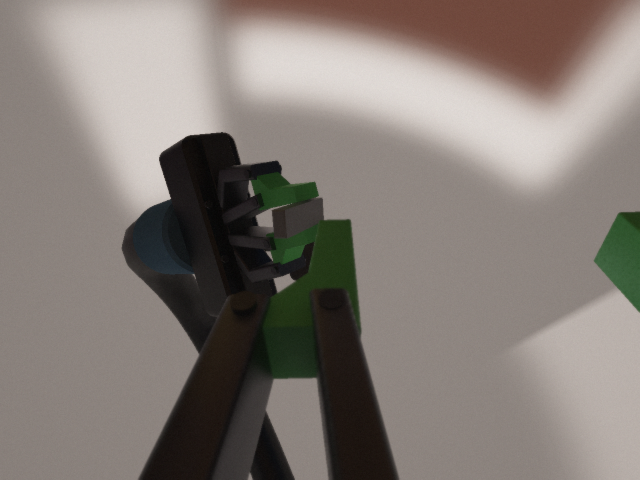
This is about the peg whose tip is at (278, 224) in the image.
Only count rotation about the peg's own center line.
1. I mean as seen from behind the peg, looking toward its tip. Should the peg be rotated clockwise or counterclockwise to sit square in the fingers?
Clockwise
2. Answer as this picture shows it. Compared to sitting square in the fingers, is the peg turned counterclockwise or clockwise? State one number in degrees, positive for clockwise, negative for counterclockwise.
+12
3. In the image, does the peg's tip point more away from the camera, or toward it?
Toward
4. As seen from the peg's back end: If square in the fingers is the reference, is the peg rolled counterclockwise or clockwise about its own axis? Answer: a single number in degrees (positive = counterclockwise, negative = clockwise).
+12
